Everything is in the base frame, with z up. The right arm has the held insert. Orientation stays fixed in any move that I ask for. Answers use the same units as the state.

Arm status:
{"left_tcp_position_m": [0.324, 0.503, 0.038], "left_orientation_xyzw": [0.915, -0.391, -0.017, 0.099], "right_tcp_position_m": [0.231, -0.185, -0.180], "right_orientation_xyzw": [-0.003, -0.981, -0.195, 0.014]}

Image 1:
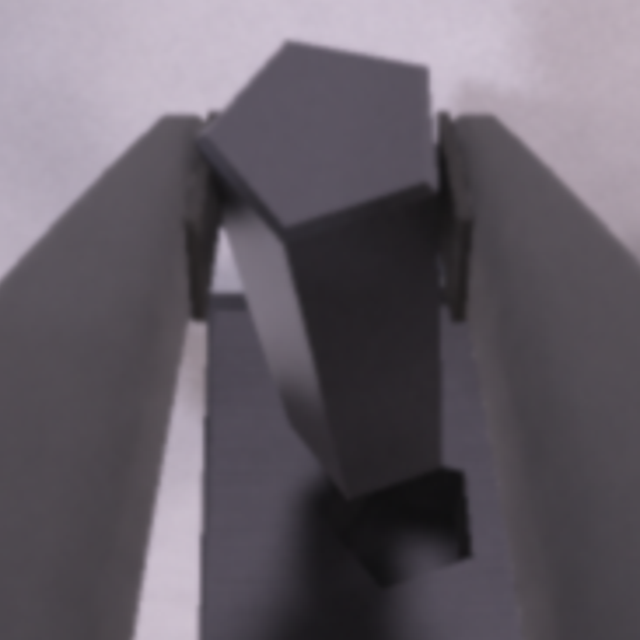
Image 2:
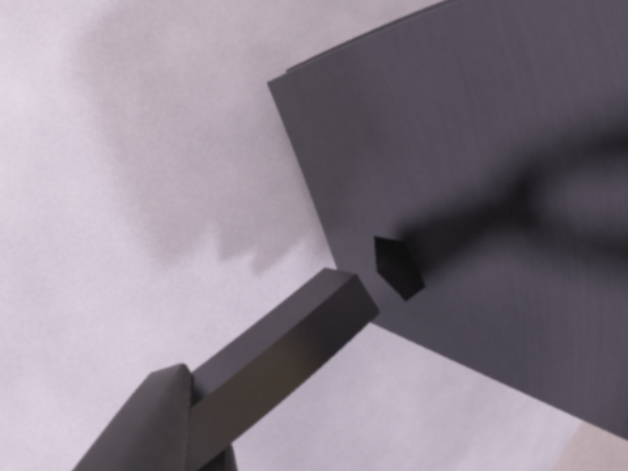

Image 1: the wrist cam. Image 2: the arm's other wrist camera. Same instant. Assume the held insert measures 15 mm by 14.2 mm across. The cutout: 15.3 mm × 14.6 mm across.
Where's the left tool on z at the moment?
0.038
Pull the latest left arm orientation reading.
[0.915, -0.391, -0.017, 0.099]
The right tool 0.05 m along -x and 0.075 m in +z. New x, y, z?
[0.181, -0.185, -0.105]
